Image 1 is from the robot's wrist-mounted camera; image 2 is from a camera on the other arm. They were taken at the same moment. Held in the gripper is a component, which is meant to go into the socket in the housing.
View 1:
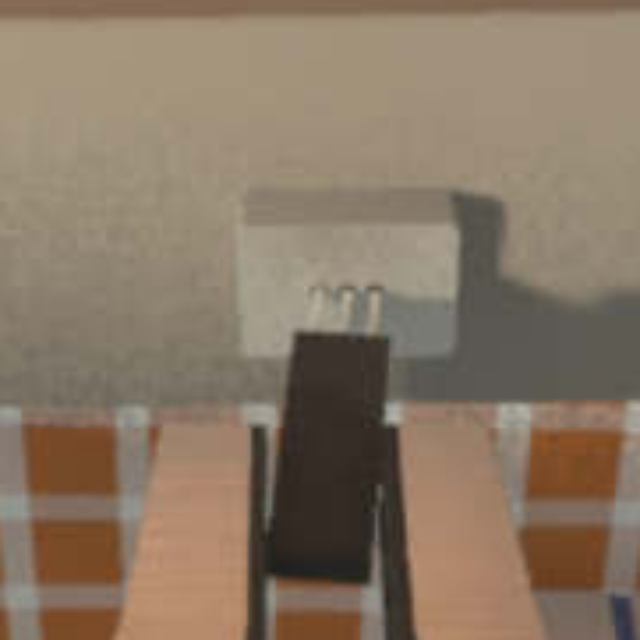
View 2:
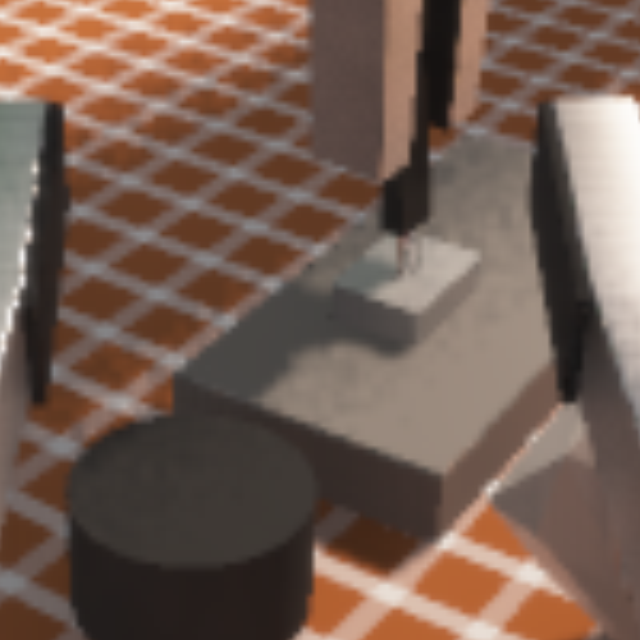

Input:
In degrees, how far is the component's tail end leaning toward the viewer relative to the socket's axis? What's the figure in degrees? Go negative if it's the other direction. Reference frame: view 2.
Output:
-9

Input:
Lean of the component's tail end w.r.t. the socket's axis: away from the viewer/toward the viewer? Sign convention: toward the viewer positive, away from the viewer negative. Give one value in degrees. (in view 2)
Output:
-9

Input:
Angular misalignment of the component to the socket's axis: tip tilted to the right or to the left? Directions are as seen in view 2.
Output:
right

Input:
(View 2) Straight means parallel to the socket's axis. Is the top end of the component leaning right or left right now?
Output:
Left

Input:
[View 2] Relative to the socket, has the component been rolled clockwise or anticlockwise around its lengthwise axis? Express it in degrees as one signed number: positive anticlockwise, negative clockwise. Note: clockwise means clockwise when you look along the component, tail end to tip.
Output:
-1

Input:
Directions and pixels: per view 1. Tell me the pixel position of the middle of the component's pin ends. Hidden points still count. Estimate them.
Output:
(347, 294)

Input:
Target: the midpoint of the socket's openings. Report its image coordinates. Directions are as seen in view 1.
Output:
(347, 292)

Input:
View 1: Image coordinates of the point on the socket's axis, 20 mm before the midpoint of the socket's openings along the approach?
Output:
(351, 431)

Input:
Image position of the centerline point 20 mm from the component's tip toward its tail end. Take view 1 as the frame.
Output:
(329, 458)

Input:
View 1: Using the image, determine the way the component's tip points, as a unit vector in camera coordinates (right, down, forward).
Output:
[0.10, -0.71, 0.70]

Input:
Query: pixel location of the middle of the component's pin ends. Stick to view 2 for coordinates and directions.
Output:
(408, 266)

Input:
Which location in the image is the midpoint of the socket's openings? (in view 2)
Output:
(407, 268)

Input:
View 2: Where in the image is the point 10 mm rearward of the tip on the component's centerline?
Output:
(406, 204)

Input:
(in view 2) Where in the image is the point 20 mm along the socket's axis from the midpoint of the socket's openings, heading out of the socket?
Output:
(415, 151)

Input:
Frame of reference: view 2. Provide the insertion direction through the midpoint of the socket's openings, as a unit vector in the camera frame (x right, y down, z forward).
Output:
[-0.02, 0.92, 0.40]

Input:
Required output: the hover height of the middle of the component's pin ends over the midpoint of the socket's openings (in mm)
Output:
0.5

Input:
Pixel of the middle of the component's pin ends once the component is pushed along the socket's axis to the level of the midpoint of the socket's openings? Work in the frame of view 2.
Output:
(408, 269)

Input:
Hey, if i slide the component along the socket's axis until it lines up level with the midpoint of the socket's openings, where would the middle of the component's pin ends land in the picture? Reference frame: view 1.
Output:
(347, 291)

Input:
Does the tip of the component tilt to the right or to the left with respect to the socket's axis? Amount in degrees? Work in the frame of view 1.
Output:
6 deg right
